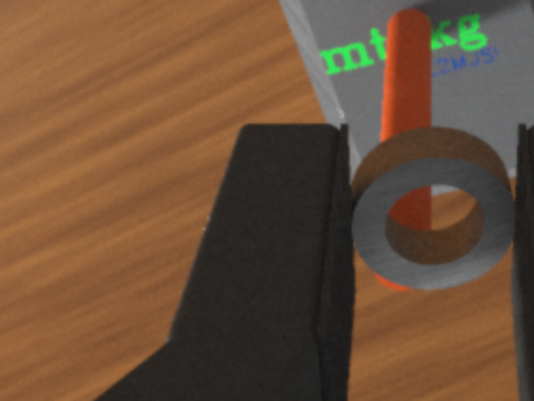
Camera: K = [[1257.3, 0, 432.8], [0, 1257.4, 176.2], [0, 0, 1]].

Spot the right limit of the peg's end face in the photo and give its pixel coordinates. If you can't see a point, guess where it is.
(431, 268)
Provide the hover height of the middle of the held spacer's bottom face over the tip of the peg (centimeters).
0.25 cm
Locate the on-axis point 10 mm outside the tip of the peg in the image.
(400, 332)
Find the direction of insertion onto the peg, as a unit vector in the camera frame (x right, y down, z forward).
[0.00, -0.58, 0.82]
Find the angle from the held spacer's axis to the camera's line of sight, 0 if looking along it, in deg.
36.3°
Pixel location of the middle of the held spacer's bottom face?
(430, 192)
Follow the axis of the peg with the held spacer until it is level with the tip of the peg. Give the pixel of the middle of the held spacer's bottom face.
(430, 177)
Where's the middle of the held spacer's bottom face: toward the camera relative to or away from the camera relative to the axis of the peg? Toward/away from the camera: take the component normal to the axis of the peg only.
Toward
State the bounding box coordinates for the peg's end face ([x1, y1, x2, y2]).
[373, 245, 430, 290]
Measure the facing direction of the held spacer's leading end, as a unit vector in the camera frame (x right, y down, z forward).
[-0.08, -0.58, 0.81]
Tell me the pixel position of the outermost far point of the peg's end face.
(401, 290)
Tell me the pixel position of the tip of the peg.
(402, 268)
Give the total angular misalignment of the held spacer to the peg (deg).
4.8°
